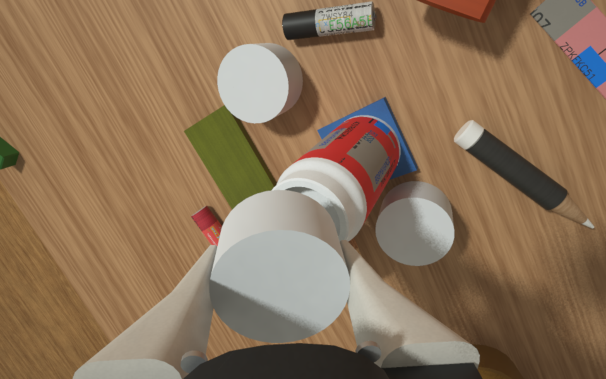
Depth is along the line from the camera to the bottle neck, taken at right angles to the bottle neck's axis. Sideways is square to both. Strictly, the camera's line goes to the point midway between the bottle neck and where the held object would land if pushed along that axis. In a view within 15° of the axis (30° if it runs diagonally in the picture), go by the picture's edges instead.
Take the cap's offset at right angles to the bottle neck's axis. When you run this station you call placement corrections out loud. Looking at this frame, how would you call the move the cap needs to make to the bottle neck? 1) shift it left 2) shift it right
2
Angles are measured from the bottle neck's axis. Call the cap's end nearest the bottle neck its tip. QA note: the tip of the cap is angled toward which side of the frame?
Left
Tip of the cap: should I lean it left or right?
Right.
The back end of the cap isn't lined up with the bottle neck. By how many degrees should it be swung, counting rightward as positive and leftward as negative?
-22°
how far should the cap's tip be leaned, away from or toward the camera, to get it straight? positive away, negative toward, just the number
-17°
